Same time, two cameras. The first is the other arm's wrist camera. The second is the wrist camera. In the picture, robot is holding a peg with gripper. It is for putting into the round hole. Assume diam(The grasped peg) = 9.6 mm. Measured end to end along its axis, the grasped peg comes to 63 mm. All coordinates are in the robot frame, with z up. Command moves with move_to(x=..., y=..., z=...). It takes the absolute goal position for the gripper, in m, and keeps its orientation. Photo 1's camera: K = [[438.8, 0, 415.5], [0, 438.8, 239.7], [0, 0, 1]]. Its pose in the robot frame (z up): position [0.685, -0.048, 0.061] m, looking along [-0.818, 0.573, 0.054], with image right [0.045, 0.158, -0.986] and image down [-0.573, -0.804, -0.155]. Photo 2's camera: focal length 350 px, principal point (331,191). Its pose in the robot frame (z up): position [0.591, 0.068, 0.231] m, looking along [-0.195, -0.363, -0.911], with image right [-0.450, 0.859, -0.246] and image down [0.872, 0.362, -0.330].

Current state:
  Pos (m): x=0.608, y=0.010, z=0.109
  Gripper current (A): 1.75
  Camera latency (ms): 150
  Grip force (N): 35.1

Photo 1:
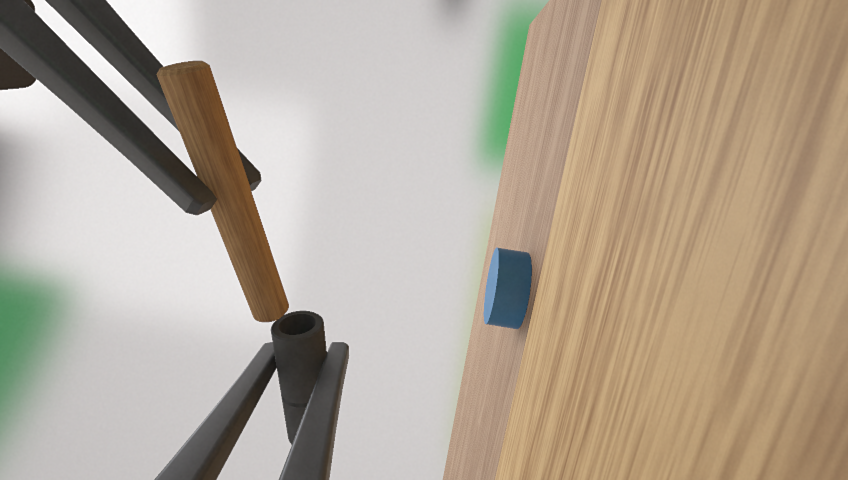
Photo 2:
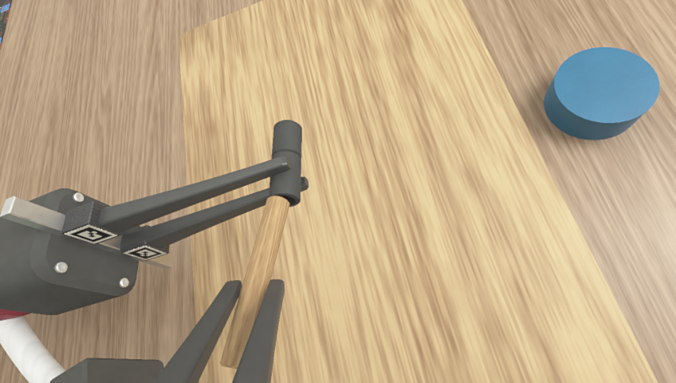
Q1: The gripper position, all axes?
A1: x=0.608, y=0.010, z=0.109

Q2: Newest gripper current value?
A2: 1.75 A

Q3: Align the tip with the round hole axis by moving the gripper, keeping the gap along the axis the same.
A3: move_to(x=0.609, y=0.010, z=0.102)
